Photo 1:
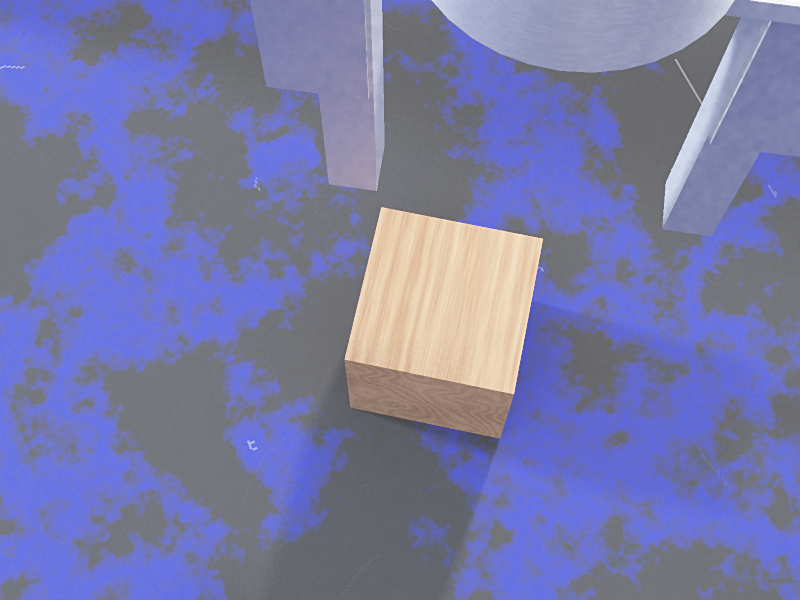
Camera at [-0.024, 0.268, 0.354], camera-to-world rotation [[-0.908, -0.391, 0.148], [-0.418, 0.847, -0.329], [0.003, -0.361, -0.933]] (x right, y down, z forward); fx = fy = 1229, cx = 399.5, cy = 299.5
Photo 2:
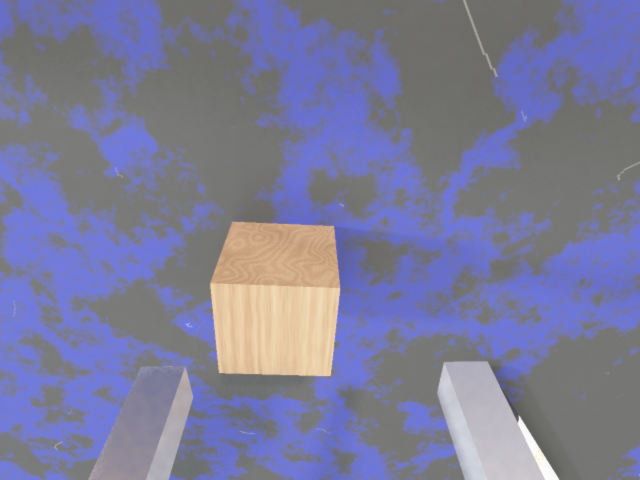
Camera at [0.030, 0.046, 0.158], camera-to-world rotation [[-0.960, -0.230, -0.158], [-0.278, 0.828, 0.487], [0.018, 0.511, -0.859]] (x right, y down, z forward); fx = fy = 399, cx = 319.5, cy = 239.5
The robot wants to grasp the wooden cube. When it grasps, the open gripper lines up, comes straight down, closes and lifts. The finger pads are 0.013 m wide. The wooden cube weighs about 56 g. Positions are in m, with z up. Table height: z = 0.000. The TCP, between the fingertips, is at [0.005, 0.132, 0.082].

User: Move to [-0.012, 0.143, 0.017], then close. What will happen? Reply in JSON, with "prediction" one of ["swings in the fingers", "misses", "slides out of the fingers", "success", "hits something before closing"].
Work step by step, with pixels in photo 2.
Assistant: Open fingertips: [263, 283] and [423, 281]
Their height above the table: 0.017 m
Way in: a finger hits the wooden cube at [256, 338].
Answer: {"prediction": "hits something before closing"}

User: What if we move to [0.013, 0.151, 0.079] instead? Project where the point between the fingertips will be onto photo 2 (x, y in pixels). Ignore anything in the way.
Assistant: [273, 408]

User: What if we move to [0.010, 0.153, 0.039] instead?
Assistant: [287, 322]
